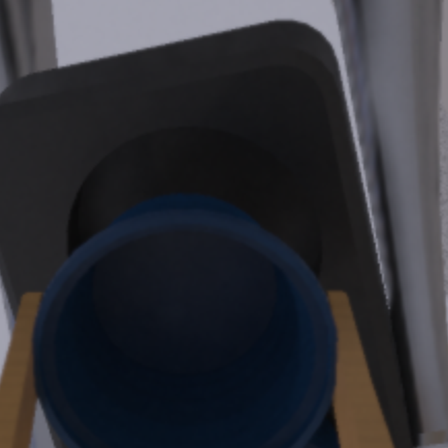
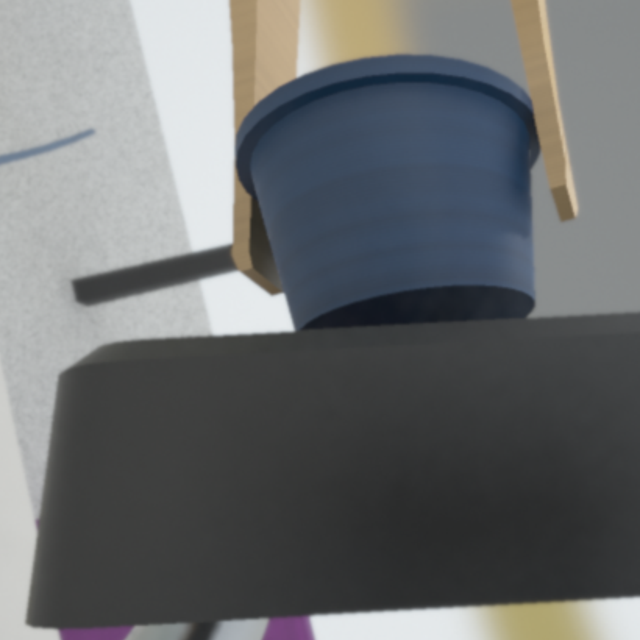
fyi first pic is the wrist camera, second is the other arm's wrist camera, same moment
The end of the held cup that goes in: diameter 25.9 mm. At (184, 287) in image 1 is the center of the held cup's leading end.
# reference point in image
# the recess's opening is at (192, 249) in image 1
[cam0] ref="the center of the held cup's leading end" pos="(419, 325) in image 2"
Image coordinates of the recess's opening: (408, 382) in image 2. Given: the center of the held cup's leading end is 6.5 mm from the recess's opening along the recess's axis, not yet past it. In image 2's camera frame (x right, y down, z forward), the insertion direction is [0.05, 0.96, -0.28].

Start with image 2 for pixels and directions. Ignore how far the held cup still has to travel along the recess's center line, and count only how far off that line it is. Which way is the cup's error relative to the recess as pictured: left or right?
Right

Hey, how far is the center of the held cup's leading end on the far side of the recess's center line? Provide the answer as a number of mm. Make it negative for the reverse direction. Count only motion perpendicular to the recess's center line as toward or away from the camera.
+2.2

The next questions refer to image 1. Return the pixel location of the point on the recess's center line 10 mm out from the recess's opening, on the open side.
(184, 281)

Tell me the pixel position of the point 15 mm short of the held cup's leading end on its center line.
(184, 337)

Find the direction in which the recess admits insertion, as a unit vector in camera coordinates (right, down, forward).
[0.13, -0.35, 0.93]

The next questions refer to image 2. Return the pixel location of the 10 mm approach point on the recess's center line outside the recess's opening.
(406, 289)

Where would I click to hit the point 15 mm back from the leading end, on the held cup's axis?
(400, 201)

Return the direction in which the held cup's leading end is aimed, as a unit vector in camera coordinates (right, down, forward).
[0.17, 0.95, -0.27]

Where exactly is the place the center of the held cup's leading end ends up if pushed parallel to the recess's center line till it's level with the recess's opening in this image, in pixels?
(420, 385)

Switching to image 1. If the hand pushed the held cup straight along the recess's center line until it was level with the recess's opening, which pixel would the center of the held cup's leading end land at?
(189, 267)
